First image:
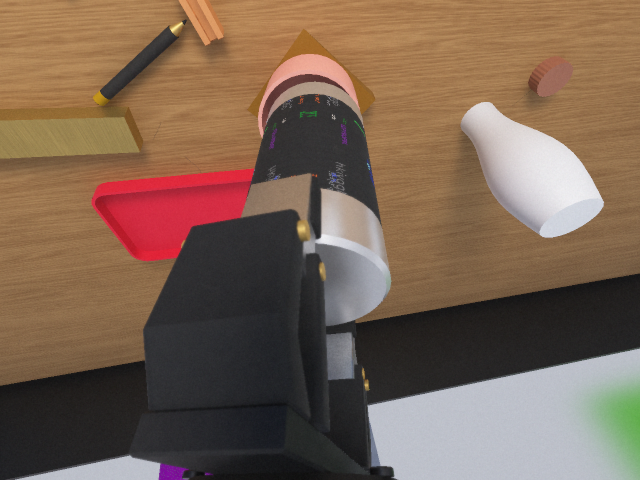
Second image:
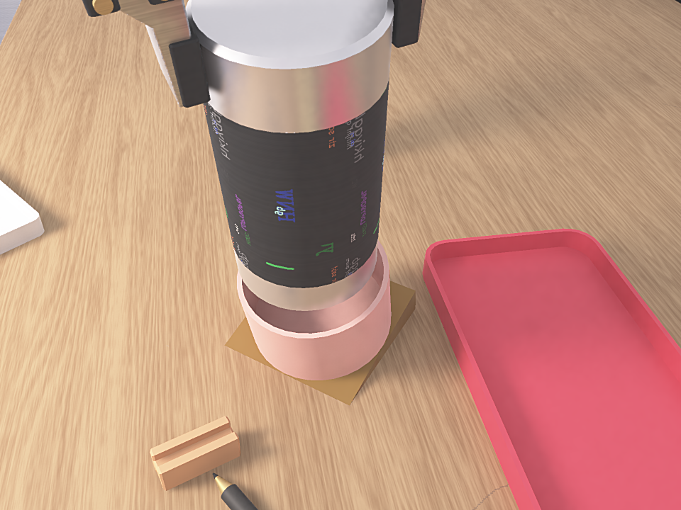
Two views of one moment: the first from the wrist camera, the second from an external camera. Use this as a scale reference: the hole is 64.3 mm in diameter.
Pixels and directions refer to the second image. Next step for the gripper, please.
Swing the grasped can's rear end 5° left, pivoting on its leading end. Move the grasped can 1 mm right and 4 mm to the near side. Then slide it straight in.

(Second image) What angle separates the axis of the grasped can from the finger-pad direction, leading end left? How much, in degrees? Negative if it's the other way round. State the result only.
0
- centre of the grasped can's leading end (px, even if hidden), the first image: x=315, y=130
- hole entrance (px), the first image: x=309, y=125
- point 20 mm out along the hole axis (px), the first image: x=309, y=139
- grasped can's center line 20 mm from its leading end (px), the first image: x=314, y=146
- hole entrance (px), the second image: x=312, y=272
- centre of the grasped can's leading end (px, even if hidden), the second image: x=307, y=254
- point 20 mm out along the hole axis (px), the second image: x=306, y=244
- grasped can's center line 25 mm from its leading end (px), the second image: x=304, y=217
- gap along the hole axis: 8 mm
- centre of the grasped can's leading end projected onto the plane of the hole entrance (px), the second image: x=309, y=266
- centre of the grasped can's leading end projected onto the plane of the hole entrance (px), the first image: x=315, y=124

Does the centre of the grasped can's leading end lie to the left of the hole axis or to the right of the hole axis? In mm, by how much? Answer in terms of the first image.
4 mm right

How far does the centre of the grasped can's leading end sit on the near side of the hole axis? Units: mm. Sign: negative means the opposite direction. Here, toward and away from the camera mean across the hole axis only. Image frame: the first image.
+1

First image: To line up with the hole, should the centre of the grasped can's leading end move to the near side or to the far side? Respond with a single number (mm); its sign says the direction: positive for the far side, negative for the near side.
+1
